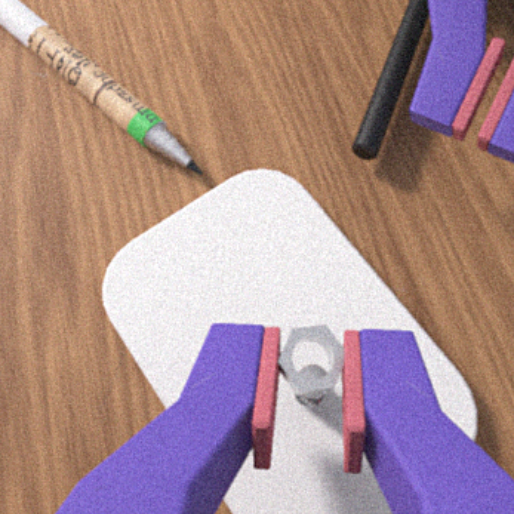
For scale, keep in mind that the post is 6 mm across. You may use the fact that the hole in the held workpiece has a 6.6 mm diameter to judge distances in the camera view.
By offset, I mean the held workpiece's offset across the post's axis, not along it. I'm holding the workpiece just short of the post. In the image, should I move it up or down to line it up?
down
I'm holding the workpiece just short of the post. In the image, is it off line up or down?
up
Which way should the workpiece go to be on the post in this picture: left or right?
right
